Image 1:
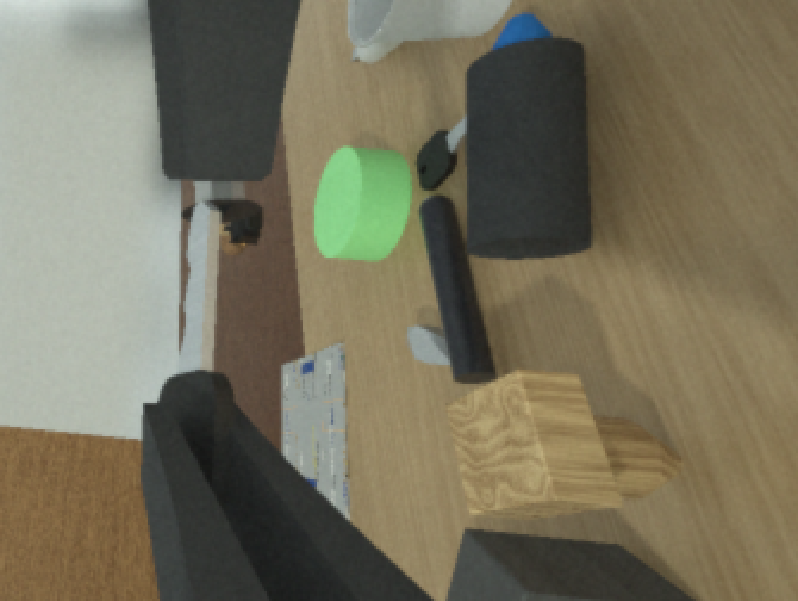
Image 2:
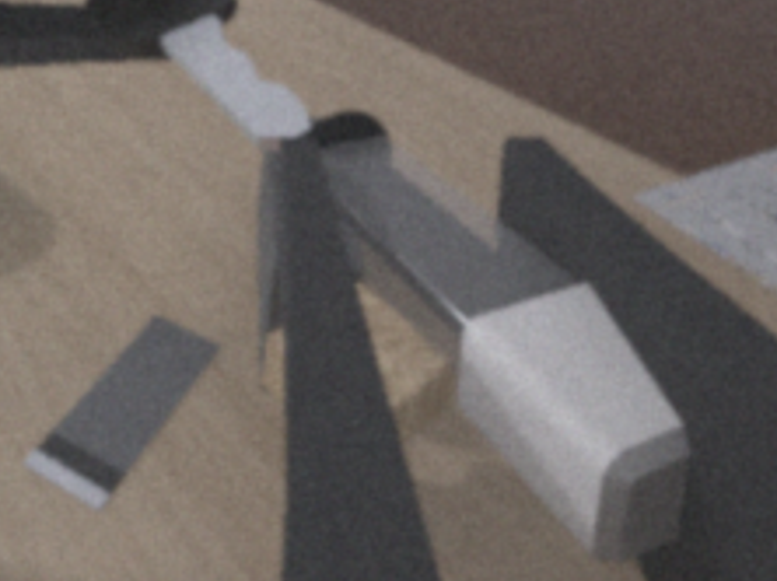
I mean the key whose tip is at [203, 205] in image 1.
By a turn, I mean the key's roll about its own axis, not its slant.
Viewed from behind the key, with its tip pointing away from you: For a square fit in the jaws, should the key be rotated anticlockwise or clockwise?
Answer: anticlockwise
